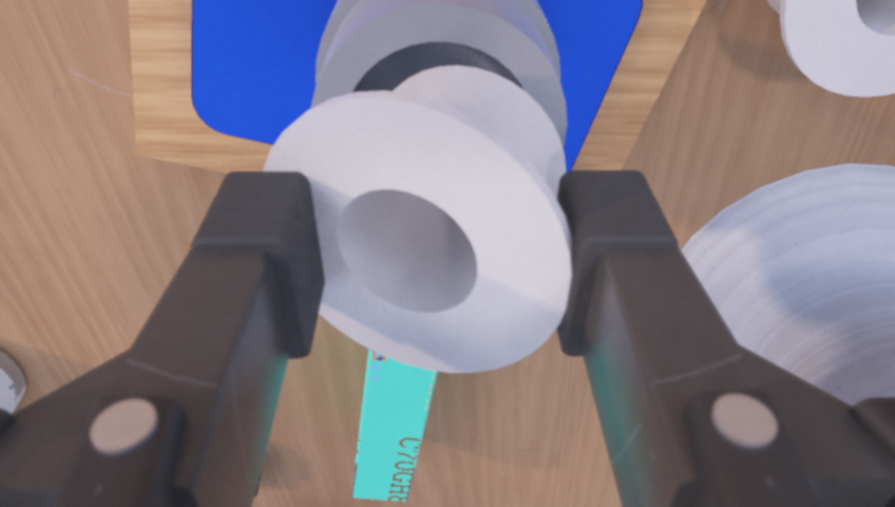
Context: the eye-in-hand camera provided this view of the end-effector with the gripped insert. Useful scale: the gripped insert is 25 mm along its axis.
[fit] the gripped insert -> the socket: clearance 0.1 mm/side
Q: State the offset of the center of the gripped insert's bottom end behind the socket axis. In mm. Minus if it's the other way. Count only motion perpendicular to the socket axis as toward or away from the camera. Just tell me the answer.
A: 1.0
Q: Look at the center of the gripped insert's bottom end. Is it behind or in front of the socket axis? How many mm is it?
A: 1.0 mm behind
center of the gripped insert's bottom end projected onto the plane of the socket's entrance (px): (464, 139)
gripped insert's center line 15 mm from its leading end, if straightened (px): (470, 216)
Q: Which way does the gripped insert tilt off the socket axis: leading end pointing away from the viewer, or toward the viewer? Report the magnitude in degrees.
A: 1° away
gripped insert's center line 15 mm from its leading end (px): (433, 212)
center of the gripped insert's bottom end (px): (466, 163)
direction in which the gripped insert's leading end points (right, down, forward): [0.34, -0.58, 0.74]
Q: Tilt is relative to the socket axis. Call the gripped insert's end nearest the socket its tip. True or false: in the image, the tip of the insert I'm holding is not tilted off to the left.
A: True
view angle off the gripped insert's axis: 35°
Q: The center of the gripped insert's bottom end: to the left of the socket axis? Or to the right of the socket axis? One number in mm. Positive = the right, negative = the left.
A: 4.3
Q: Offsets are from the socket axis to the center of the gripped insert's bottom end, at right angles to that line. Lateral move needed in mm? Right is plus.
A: -4.3 mm
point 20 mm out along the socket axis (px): (440, 200)
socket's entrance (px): (439, 135)
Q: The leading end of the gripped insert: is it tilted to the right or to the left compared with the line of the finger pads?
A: right
